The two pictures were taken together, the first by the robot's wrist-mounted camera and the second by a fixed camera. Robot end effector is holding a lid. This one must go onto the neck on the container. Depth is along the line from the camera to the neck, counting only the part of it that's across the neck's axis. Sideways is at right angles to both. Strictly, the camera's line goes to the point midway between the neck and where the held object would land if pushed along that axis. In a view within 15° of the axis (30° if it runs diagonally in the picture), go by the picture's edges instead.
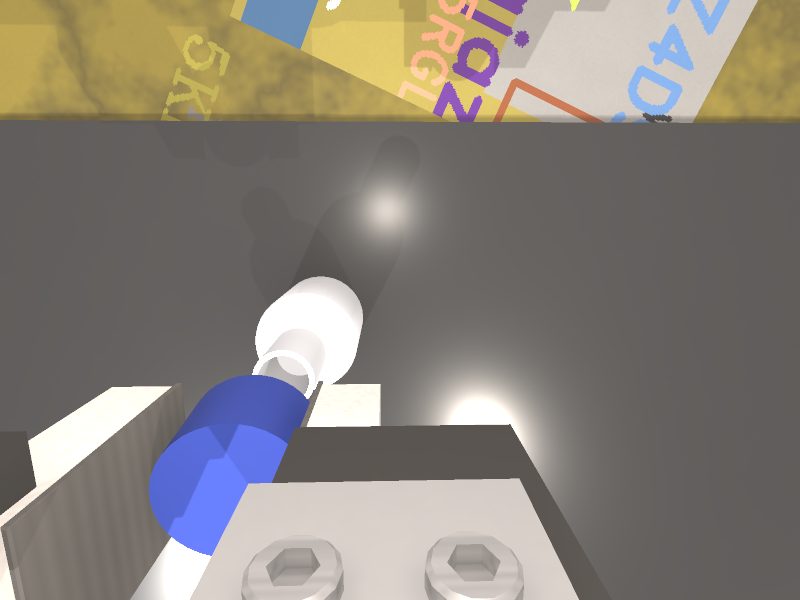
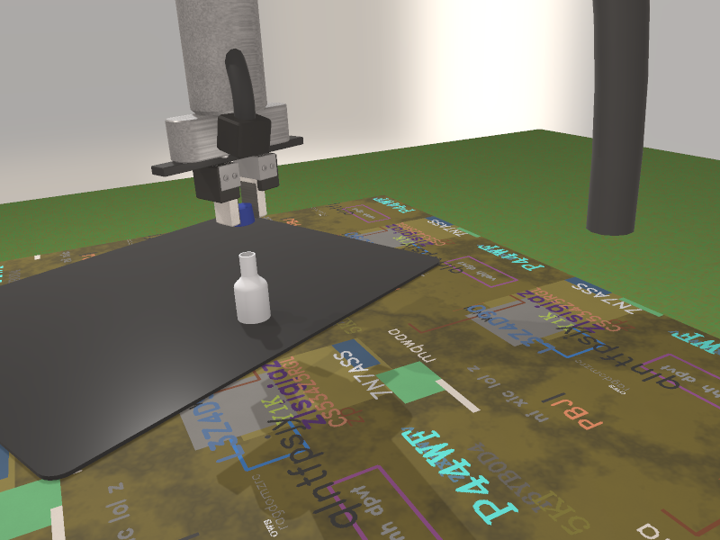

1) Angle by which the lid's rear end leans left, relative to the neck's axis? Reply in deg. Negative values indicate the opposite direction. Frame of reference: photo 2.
+5
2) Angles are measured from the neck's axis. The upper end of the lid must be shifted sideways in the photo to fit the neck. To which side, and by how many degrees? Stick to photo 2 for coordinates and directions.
Right, 5°
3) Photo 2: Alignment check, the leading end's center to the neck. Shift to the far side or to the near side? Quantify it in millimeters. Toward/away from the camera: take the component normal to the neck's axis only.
4.0 mm to the far side
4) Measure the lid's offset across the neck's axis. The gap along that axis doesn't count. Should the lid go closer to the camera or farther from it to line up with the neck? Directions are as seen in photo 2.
Farther
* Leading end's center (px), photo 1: [256, 431]
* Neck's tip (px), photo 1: [283, 380]
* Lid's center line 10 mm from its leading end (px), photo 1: [238, 476]
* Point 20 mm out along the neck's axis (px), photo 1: [253, 428]
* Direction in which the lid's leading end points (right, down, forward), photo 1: [-0.11, -0.25, 0.96]
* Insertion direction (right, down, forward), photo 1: [-0.03, -0.20, 0.98]
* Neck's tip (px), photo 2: [247, 254]
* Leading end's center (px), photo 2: [243, 222]
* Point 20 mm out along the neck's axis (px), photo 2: [244, 229]
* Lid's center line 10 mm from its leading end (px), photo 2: [240, 210]
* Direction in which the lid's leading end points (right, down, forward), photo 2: [0.13, 0.91, 0.39]
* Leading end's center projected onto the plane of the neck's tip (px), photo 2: [247, 256]
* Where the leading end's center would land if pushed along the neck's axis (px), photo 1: [295, 365]
